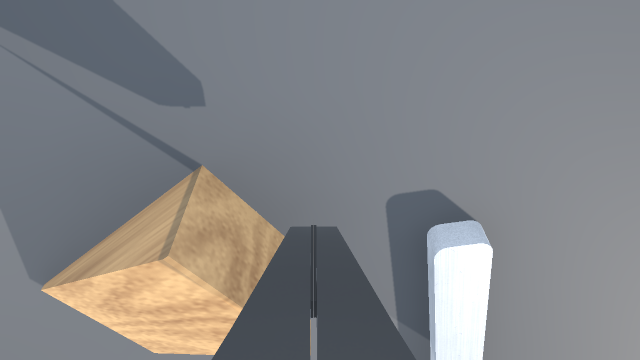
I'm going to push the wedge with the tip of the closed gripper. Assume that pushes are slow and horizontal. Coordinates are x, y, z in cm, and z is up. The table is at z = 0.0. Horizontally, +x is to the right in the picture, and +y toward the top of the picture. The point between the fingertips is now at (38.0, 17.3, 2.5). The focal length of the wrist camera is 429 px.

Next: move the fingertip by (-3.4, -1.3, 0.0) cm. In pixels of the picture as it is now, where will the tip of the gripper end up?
(203, 265)

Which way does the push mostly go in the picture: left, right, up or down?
left

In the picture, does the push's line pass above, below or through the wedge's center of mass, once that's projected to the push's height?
Above it

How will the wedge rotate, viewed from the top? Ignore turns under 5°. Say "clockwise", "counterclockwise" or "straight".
counterclockwise

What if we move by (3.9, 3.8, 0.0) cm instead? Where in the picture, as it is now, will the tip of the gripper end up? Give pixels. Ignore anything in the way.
(474, 114)
